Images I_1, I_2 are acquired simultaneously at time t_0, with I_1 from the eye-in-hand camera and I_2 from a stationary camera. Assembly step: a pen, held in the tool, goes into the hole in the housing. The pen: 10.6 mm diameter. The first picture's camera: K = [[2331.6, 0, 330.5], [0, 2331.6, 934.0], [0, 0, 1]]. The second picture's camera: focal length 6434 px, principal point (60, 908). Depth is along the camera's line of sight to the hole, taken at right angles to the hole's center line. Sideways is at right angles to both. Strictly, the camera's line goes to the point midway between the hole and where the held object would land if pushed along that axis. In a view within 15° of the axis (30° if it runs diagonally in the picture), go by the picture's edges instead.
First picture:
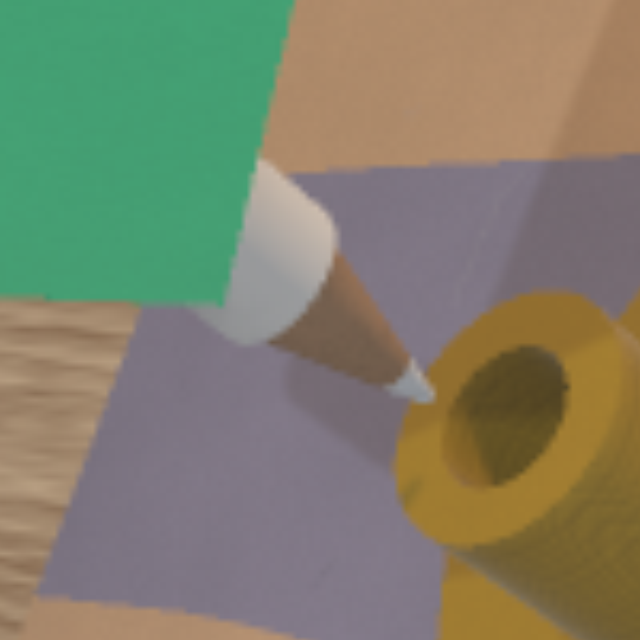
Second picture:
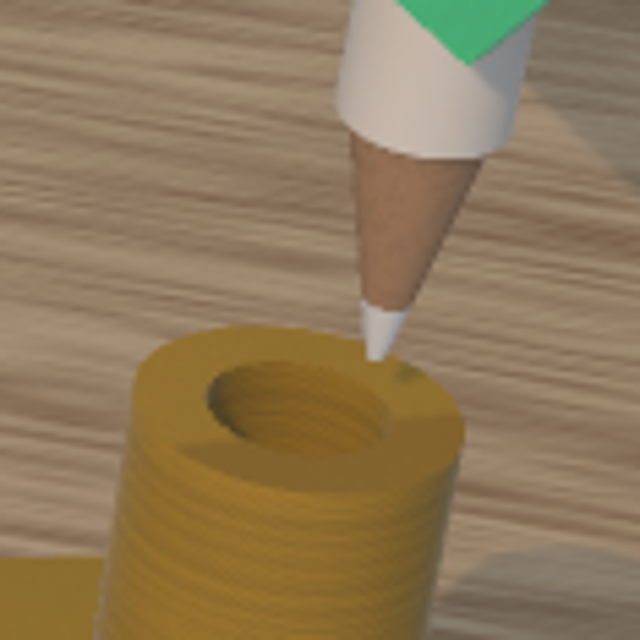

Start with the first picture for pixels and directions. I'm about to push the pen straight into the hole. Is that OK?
No. Move the pen 0.21 cm toward the top of the picture and 0.35 cm to the near side. Then slide it straight in.
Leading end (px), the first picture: (428, 397)
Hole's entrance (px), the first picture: (503, 417)
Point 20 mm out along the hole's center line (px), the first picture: (324, 278)
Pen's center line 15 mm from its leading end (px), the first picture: (292, 288)
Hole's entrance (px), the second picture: (299, 408)
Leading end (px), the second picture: (375, 357)
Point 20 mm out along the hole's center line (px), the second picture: (349, 112)
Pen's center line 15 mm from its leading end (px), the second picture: (418, 139)
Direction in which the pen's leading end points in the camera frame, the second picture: [-0.14, 0.80, 0.58]
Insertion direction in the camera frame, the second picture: [-0.13, 0.82, 0.55]
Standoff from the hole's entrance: 0.39 cm
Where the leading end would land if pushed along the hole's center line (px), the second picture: (365, 413)
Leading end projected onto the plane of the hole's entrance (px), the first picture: (460, 422)
